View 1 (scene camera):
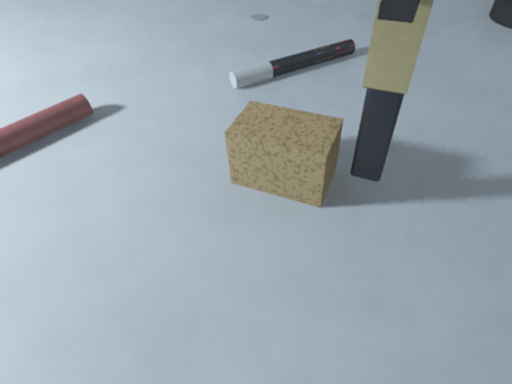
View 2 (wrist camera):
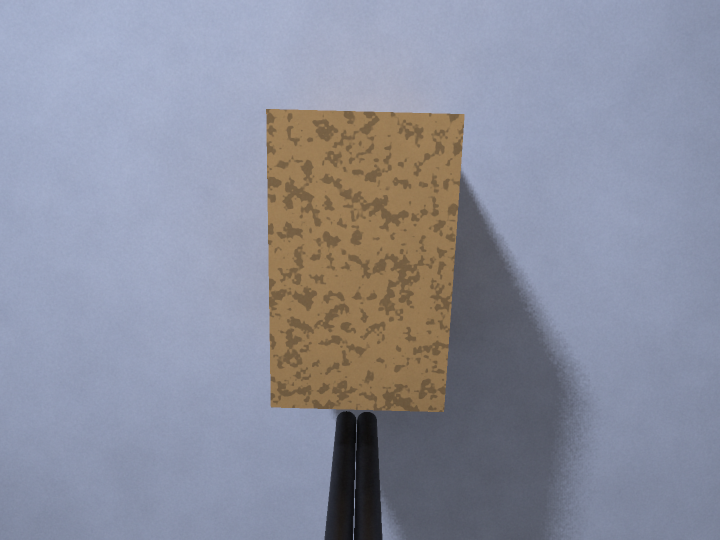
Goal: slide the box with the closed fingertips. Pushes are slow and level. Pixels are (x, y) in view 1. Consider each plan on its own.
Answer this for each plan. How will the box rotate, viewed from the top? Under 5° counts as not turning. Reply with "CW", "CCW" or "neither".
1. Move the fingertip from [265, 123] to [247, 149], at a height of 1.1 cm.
CCW
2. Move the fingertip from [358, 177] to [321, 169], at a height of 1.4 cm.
neither
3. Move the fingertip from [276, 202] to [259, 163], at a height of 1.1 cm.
CW
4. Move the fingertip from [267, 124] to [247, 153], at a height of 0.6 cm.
CCW
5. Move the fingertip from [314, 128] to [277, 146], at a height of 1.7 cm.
CCW
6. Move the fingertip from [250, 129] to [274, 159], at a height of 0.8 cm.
CCW
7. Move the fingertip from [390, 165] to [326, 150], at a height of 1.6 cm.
CCW
